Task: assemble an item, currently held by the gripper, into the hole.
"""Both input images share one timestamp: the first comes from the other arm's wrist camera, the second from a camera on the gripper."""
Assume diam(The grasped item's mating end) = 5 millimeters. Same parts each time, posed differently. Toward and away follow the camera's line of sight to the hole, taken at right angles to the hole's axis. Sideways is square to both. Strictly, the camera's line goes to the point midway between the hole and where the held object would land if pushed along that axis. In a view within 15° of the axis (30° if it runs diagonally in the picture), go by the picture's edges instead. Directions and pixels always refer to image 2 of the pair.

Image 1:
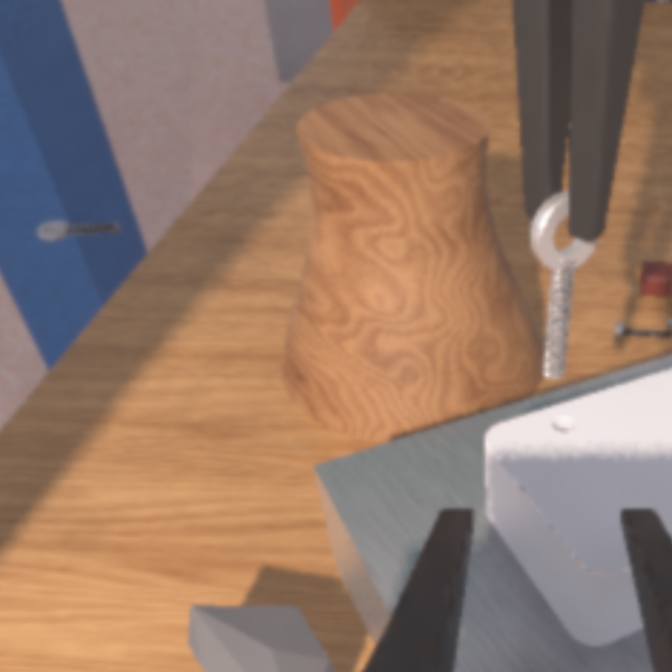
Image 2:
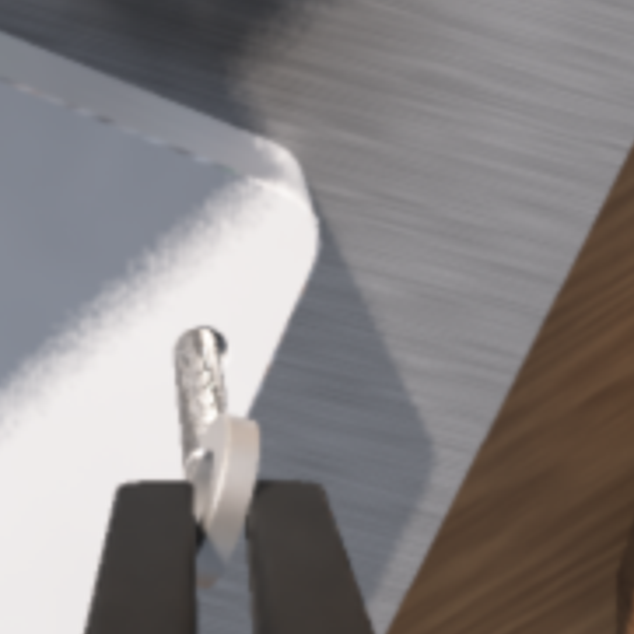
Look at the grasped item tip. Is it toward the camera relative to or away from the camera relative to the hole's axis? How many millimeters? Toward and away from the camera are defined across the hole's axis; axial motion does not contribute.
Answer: Toward, 7.1 mm

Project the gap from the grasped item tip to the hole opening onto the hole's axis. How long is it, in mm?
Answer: 19.9 mm

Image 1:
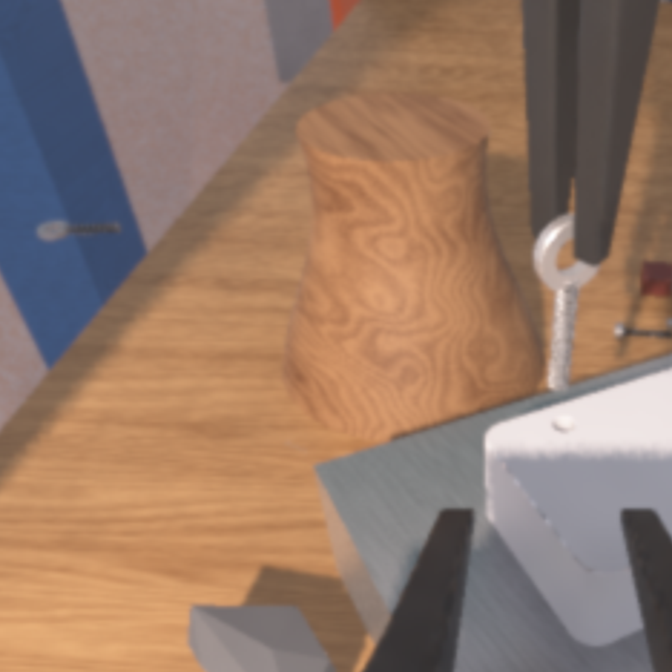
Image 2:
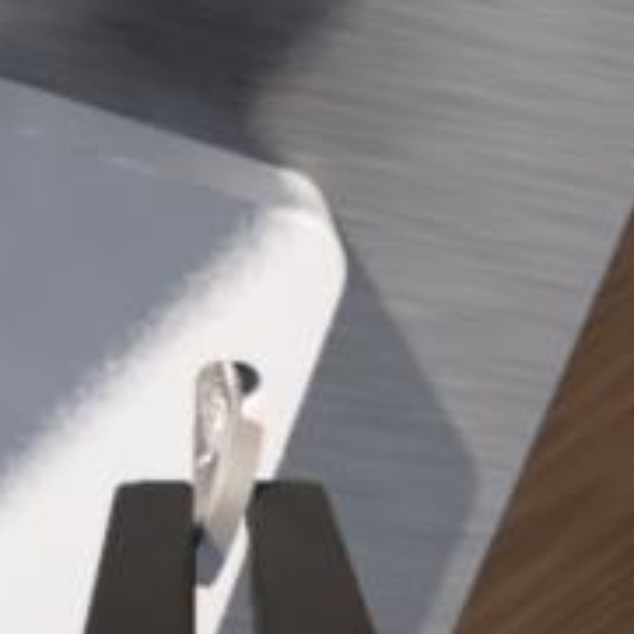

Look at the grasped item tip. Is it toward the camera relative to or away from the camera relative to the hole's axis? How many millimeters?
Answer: Toward, 6.4 mm

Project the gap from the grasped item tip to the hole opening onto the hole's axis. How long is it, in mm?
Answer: 16.9 mm

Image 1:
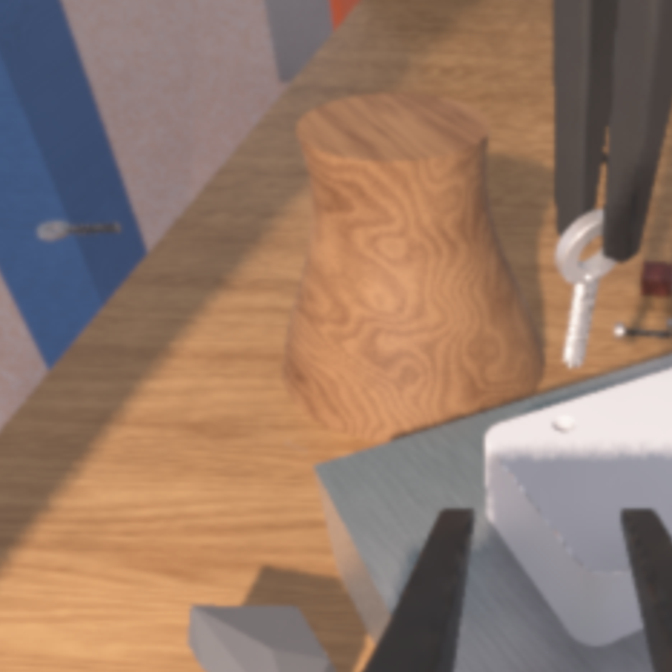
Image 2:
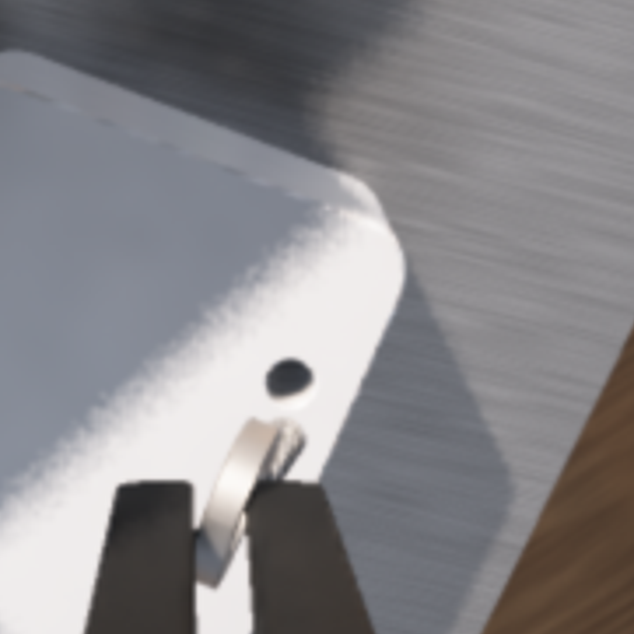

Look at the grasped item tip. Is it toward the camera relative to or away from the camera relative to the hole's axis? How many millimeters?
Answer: Toward, 0.7 mm

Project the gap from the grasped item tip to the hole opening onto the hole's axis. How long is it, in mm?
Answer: 20.8 mm

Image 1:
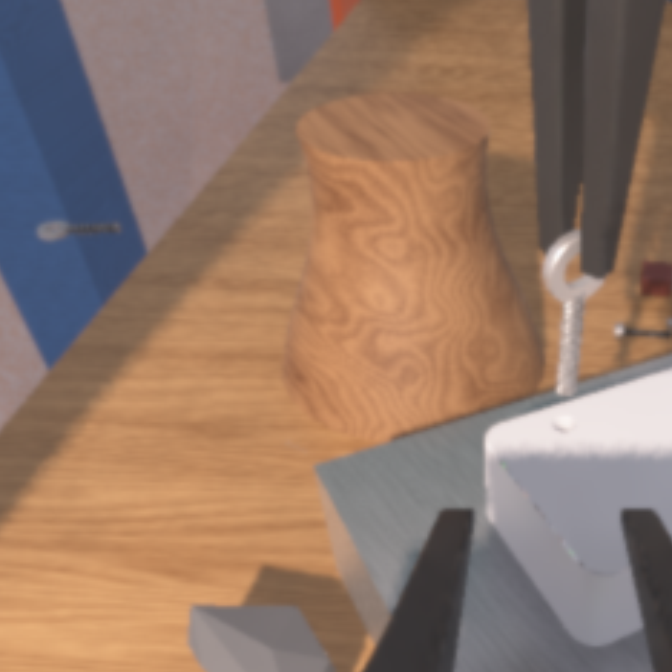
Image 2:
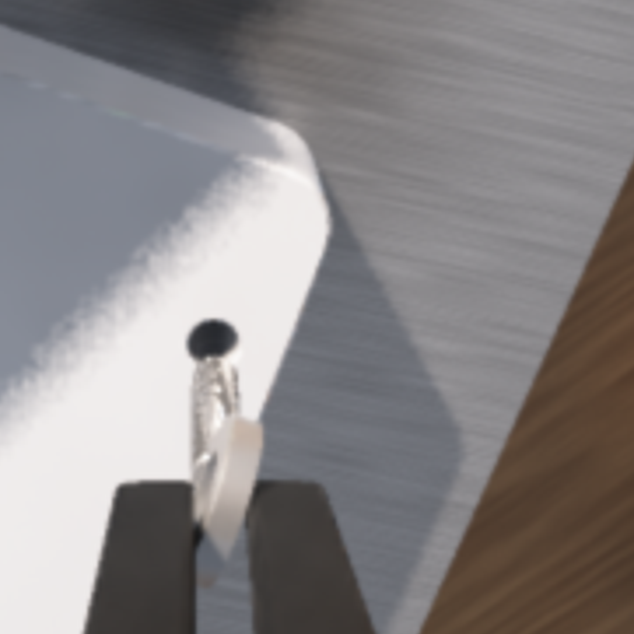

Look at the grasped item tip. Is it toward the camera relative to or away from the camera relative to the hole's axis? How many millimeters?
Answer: Away, 0.1 mm

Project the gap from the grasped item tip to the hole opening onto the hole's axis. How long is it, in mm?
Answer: 10.6 mm

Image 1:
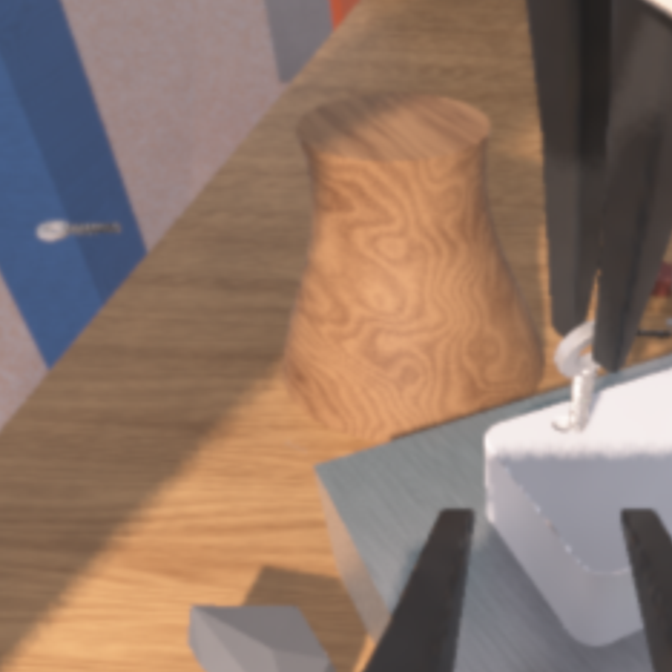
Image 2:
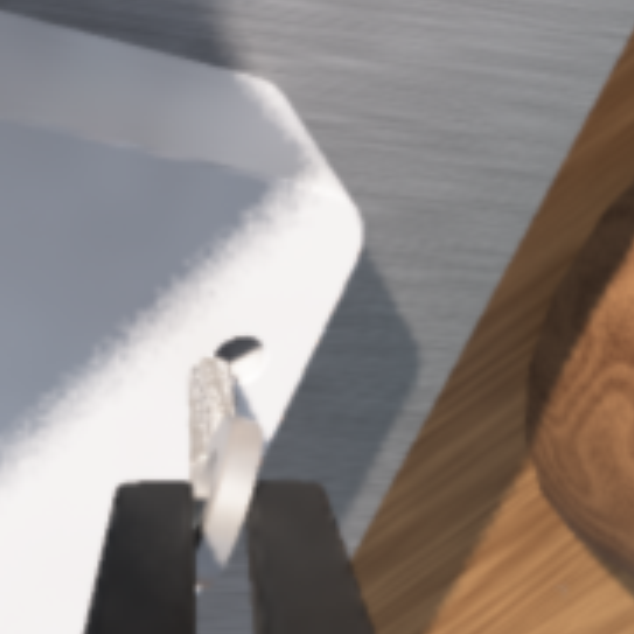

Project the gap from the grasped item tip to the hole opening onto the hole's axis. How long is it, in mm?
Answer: 1.0 mm
